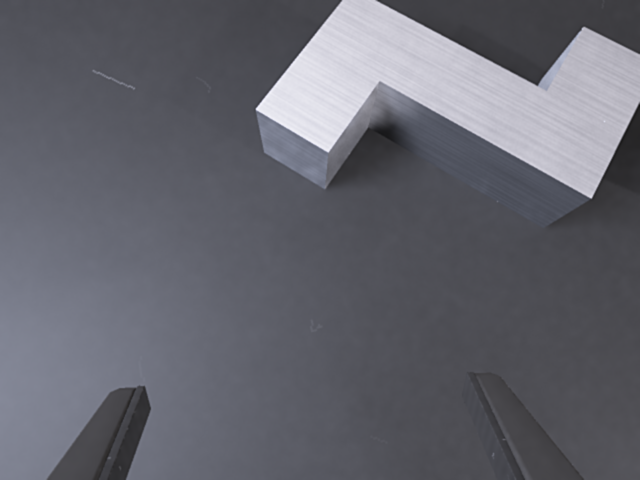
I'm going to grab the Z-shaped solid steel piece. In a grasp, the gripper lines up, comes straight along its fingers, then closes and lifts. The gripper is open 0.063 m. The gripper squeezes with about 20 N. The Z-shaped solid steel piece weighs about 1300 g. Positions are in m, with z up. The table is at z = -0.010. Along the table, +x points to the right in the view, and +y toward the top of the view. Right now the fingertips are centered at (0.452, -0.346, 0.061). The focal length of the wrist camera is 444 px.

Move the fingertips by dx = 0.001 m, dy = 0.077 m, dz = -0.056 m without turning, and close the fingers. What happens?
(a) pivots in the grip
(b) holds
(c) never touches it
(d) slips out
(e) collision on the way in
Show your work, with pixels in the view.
Open fingertips: (228, 168) and (397, 164)
Their height above the table: 0.015 m
Way in: clear.
The fingers overlap it by 0.007 m from their tips.
They meet a corner or a slope.
That's too steep for friction to hold.
Answer: d
